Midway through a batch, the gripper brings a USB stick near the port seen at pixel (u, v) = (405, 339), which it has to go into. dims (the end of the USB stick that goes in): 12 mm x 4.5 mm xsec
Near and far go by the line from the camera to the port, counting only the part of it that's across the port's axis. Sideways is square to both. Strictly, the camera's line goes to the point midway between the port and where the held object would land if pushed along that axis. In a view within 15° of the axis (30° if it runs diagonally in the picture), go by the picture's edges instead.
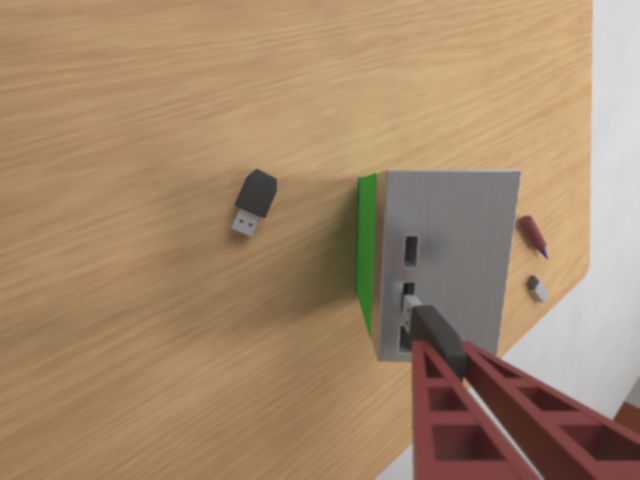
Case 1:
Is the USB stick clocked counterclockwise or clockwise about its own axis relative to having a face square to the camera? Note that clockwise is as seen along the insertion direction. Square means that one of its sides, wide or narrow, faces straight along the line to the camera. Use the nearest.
clockwise
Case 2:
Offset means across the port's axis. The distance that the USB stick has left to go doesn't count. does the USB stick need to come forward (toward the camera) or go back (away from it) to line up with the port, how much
back, 12.7 mm
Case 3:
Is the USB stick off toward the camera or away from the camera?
toward the camera
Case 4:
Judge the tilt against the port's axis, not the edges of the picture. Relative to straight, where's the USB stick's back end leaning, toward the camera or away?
It's leaning away from the camera.
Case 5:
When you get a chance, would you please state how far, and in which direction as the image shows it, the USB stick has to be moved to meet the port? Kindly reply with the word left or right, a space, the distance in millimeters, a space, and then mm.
left 7.3 mm
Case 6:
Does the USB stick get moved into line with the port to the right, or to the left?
left
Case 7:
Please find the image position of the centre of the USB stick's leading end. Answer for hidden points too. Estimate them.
(408, 309)
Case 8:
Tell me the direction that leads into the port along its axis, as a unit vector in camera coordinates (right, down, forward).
[0.04, -0.18, 0.98]
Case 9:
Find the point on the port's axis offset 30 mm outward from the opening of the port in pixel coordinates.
(433, 393)
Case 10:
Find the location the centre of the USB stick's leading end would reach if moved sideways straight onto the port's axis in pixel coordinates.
(407, 342)
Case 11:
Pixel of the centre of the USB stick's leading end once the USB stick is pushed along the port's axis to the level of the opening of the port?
(406, 306)
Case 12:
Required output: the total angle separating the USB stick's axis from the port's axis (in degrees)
5°
